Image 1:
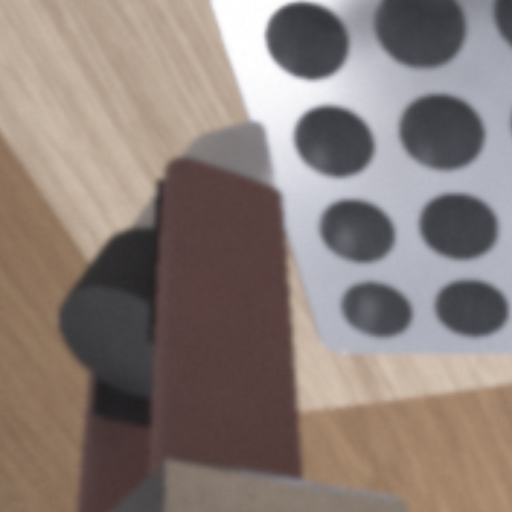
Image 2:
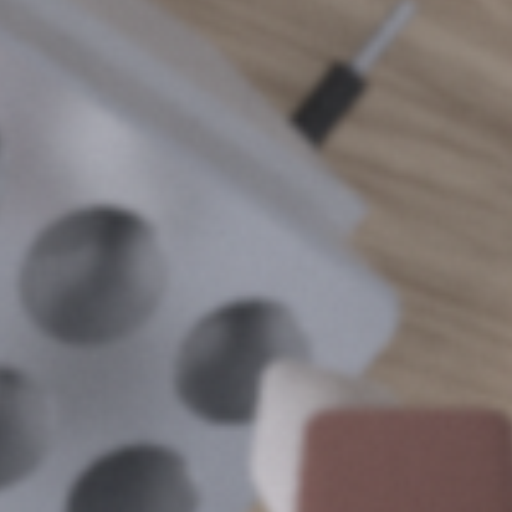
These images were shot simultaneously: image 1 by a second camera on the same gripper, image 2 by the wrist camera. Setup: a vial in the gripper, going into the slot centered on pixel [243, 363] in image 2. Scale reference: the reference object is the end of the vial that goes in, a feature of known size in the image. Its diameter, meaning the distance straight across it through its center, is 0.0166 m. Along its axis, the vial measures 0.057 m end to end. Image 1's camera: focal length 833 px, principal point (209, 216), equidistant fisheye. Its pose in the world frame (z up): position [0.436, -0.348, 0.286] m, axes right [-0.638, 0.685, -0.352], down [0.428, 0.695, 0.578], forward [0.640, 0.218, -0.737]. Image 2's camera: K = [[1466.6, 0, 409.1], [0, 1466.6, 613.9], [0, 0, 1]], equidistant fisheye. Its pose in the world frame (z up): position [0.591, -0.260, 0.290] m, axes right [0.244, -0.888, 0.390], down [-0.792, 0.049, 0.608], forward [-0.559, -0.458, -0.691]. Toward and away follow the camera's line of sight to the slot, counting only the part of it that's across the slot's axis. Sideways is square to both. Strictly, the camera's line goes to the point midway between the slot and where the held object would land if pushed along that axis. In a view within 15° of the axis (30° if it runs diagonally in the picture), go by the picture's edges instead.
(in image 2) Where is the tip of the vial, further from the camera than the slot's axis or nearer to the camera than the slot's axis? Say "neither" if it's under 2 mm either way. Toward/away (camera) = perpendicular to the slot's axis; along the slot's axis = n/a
Nearer

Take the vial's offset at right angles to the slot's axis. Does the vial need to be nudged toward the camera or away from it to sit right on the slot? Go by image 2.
Away from it
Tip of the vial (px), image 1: (256, 129)
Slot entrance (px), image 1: (305, 41)
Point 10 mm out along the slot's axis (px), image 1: (291, 63)
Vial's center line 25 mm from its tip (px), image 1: (207, 207)
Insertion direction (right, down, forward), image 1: [0.35, -0.58, 0.74]
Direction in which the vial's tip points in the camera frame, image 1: [0.35, -0.58, 0.74]
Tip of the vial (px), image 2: (282, 376)
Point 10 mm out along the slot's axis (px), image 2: (269, 404)
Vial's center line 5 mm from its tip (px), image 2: (298, 399)
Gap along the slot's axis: 20.0 mm
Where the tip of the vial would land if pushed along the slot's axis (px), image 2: (227, 294)
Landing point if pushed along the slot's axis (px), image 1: (286, 80)

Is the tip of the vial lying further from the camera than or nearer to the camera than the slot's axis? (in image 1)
Further

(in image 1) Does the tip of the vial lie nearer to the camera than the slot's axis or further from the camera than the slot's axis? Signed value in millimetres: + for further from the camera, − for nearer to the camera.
10.0
